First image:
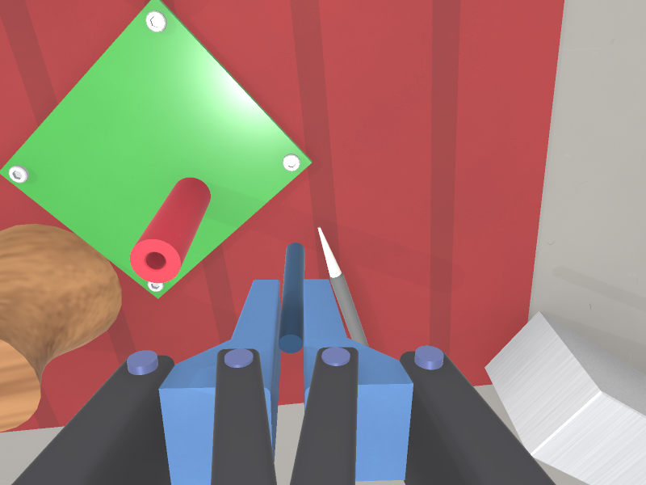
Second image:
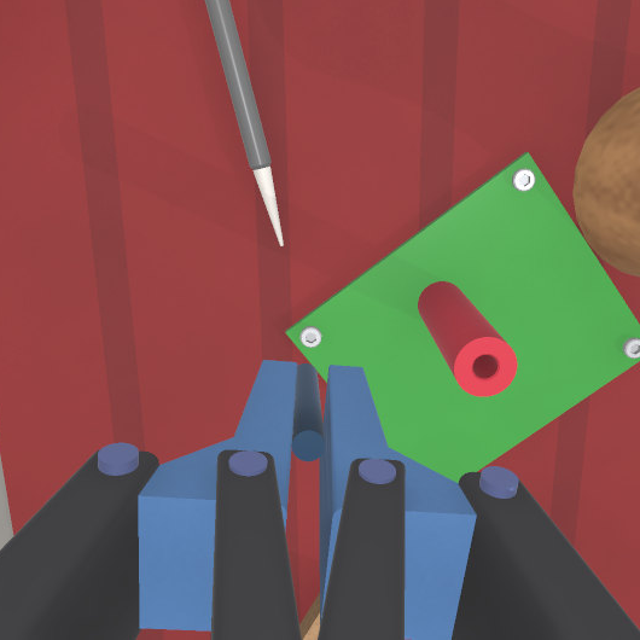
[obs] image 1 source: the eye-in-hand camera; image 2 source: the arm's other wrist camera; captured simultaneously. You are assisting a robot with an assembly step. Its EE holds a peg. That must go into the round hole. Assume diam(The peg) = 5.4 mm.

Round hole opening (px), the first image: (155, 261)
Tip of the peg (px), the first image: (295, 250)
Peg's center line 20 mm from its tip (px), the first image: (293, 292)
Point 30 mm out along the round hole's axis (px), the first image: (121, 322)
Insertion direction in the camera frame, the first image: [-0.04, -0.44, 0.90]
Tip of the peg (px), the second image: (305, 375)
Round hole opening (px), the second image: (485, 367)
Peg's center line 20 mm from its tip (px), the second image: (306, 406)
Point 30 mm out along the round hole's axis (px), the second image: (527, 426)
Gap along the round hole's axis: 2.0 mm
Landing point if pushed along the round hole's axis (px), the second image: (305, 371)
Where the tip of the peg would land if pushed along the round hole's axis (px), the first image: (295, 247)

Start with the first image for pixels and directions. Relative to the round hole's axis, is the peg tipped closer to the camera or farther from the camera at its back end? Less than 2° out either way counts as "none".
Farther

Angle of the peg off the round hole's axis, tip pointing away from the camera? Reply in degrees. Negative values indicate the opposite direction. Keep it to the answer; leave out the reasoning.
-4

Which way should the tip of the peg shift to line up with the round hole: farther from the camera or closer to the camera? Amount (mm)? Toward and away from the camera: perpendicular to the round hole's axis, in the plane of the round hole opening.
16.4 mm farther
